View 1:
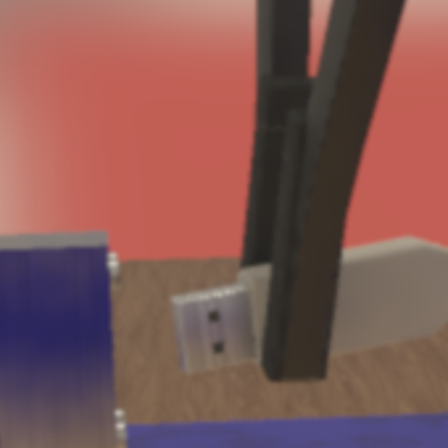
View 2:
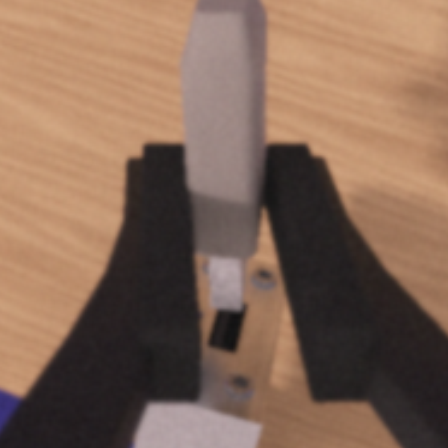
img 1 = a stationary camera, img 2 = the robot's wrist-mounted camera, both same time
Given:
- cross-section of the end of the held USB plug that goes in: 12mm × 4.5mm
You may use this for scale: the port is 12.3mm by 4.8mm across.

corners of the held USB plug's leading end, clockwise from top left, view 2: [220, 253], [249, 255], [241, 311], [210, 309]

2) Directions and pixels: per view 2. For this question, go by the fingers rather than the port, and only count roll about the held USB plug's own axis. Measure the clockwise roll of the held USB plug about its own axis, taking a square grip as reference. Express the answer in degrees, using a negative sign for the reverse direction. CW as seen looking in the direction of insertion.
11
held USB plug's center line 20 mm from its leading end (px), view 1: [296, 311]
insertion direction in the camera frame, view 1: [-0.99, 0.05, -0.11]
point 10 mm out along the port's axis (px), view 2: [239, 277]
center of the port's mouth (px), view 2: [228, 324]
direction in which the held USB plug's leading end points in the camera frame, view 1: [-0.95, 0.20, -0.25]
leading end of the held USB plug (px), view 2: [230, 281]

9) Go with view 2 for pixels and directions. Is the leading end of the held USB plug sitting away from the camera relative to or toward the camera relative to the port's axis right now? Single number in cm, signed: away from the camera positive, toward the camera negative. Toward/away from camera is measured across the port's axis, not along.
-0.20

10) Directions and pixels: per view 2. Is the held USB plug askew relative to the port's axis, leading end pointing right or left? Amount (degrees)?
10° right

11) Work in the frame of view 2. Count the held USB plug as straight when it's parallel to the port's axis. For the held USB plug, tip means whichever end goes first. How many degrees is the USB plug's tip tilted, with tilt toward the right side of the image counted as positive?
10°
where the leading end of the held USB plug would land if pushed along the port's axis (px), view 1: [112, 338]

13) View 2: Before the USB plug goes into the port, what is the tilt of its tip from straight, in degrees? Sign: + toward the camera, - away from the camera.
-7°

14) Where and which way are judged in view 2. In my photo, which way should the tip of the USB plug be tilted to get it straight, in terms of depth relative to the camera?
Toward the camera
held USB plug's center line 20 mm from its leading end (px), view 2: [228, 179]

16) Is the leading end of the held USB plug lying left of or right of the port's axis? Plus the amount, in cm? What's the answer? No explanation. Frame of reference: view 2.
0.12 cm left

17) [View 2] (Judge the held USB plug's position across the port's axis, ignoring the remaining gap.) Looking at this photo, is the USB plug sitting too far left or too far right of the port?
It's sitting too far left.
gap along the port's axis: 1.05 cm

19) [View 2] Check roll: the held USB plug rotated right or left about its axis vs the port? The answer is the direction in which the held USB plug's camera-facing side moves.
right
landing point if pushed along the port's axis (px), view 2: [218, 330]
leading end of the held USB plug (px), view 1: [178, 335]
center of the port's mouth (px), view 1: [113, 352]
